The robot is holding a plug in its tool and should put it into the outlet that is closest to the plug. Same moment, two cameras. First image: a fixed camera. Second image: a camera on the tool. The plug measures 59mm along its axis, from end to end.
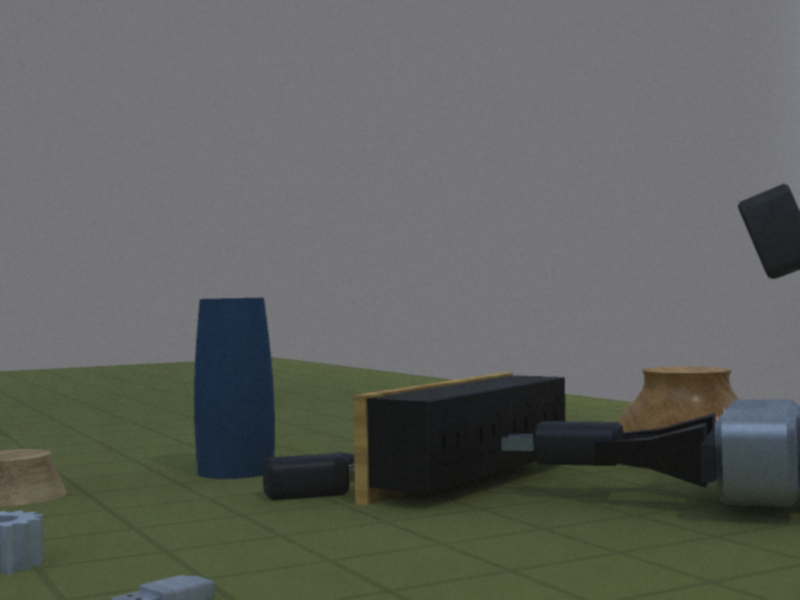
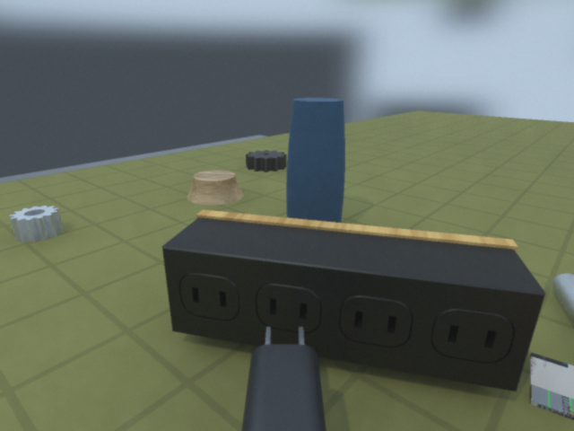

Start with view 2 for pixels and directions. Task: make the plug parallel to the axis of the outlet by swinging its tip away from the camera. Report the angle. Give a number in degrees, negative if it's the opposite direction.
-5
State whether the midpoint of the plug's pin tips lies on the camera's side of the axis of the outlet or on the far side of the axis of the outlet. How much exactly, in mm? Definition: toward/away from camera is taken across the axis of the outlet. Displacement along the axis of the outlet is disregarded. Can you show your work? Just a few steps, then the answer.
View 2: tip at (284, 333), outlet at (287, 308)
View 1: tip at (505, 442), outlet at (487, 432)
Let g be the gap along the axis, d the offset away from view 2's camera, and s the offset to the right in view 2
s ≈ 2.3 mm
In view 2 it looks 8.9 mm out along the axis: 0.6 g + 0.8 d - 0.01 s = 8.9
In view 1 it looks 9.2 mm out along the axis: 0.86 g - 0.07 d + 0.5 s = 9.2
Solving: g = 9.7 mm, d = 3.9 mm
So: far side, 3.9 mm
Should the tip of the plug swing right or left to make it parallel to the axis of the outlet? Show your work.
Tip at (284, 333)
30 mm back along its center line: (284, 393)
If it were straight, that would be at (262, 392)
The difference has a component of 20.9 px right
At about 3.17 px/mm, that's 20.9 / 3.17 = 6.6 mm
Its rear end leans asin(6.6 / 30) = 13° that way, so its tip points left
So: right
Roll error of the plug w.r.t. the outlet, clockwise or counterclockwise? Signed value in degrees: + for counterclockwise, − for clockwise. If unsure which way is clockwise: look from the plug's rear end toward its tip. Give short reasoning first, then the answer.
Across its tip, its midline runs from (266, 332) to (302, 333)
Matched to the outlet, that would run from (266, 332) to (302, 333)
So it's rolled about 0°
So: 0
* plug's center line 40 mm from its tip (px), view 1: (583, 443)
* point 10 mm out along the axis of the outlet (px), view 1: (504, 433)
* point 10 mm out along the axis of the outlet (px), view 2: (281, 323)
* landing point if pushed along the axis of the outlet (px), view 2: (290, 318)
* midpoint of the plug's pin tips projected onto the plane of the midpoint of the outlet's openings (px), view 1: (488, 441)
